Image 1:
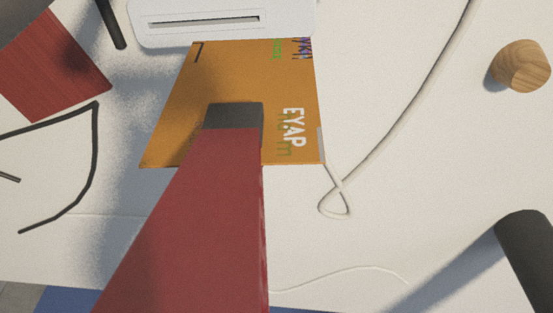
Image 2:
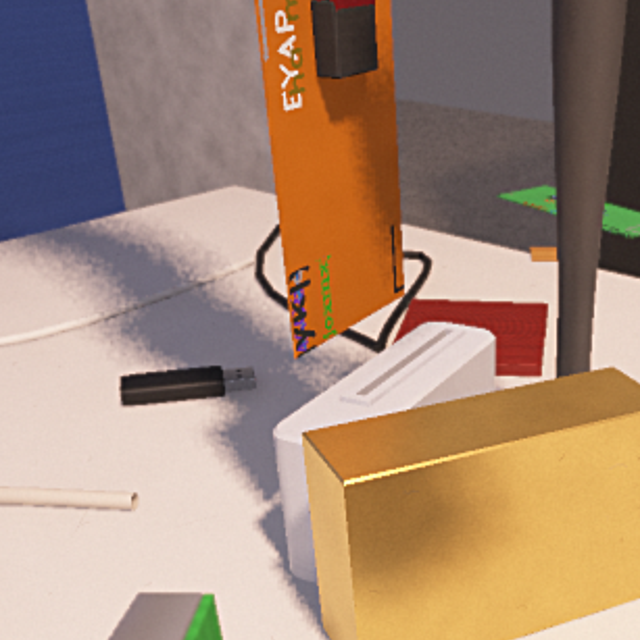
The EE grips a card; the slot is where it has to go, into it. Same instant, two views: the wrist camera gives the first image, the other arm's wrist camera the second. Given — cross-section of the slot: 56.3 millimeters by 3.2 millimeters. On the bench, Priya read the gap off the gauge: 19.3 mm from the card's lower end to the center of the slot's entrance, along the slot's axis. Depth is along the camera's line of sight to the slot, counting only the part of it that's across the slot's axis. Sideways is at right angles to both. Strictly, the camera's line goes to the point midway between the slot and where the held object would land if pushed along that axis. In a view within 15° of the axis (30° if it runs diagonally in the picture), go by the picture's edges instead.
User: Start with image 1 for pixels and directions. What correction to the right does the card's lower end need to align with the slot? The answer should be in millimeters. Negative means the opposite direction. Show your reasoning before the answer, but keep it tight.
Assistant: Tip at [251, 39], slot at [203, 22]
Gap along the axis ≈ 19.3 mm
Pushed straight in, it lands at [254, 23]
Its miss has a component of 49.0 px to the right
Scale that way ≈ 2.06 px/mm
Offset = 49.0 / 2.06 = 23.8 mm
Final answer: -23.8

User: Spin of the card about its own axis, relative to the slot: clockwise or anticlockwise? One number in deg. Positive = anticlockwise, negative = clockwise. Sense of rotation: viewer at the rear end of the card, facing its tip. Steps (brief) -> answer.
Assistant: Across its tip, its midline runs from [196, 41] to [307, 37]
Matched to the slot, that would run from [196, 43] to [307, 36]
So it's rolled about 1° clockwise
Final answer: -1
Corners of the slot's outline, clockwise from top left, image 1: [147, 22], [259, 15], [260, 21], [149, 28]
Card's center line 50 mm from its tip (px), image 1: [242, 98]
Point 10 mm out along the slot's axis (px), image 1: [200, 30]
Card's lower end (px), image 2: [353, 324]
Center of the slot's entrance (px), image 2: [408, 359]
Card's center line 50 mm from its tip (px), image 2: [338, 132]
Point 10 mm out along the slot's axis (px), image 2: [406, 328]
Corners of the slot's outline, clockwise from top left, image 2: [355, 394], [445, 328], [454, 330], [365, 396]
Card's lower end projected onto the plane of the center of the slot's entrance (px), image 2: [358, 389]

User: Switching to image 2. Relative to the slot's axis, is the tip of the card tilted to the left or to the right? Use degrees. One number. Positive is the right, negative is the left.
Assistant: 0
